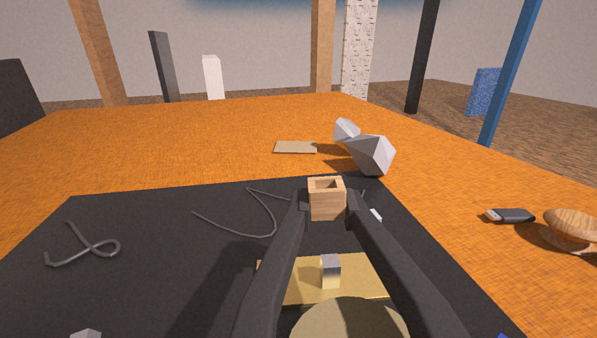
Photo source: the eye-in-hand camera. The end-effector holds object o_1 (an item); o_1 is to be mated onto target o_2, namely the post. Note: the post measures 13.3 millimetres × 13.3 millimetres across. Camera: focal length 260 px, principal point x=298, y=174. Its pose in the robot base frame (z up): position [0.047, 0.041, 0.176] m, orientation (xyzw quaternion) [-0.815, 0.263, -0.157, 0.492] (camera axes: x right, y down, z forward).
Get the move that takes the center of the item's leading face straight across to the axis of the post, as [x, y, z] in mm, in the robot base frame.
[2.5, -5.0, 0.0]
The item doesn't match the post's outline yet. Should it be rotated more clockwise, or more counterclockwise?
It should be rotated more counterclockwise.
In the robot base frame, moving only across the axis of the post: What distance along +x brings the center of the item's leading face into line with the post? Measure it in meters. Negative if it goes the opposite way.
0.0025
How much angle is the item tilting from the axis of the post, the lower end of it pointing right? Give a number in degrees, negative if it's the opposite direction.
4
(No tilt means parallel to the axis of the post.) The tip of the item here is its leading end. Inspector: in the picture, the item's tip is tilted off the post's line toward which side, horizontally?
Right
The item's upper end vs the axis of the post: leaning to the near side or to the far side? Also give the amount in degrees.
4° to the far side
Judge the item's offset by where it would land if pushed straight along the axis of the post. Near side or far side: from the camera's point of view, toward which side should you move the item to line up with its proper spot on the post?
Near side
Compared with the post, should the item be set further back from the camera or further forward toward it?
Further forward
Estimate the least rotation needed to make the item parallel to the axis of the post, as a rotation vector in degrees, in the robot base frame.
[5, 0, 0]
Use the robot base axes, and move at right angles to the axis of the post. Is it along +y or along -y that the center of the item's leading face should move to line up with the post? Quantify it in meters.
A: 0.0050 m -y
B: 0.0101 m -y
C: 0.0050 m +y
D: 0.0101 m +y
A
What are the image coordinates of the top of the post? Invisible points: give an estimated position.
x=330, y=260
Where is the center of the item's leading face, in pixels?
x=326, y=211
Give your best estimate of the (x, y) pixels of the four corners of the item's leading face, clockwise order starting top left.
x=308, y=203, x=340, y=201, x=346, y=219, x=310, y=221
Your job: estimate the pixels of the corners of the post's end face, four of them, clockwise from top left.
x=320, y=254, x=337, y=253, x=341, y=266, x=323, y=268
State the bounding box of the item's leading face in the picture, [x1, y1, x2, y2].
[308, 201, 346, 221]
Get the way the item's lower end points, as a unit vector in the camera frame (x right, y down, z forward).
[0.06, 0.92, 0.40]
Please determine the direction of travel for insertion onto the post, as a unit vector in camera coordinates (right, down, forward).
[0.00, 0.88, 0.47]
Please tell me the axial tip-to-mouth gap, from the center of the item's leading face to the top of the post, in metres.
0.0435
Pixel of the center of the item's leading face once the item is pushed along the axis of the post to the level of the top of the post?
x=323, y=258
